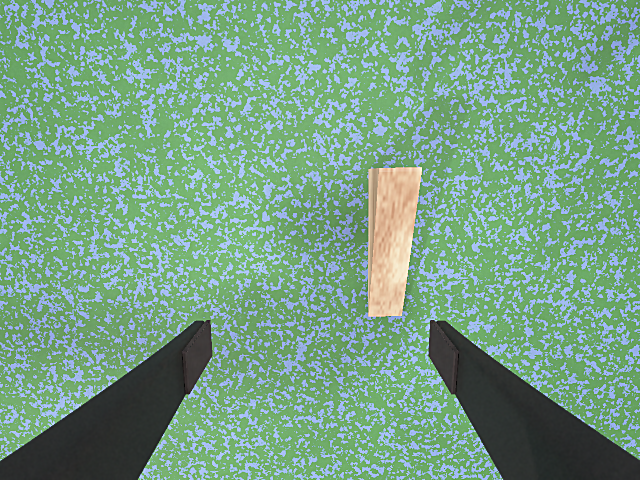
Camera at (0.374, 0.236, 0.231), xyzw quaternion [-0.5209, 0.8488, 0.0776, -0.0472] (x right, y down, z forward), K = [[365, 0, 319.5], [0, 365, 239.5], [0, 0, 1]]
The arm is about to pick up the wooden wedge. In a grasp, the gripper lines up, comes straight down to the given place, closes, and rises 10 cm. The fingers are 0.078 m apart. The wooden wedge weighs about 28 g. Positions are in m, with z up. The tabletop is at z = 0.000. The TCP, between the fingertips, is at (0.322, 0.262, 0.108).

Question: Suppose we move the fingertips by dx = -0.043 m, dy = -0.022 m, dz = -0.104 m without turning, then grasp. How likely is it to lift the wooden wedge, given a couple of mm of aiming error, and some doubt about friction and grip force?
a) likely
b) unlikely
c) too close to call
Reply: c
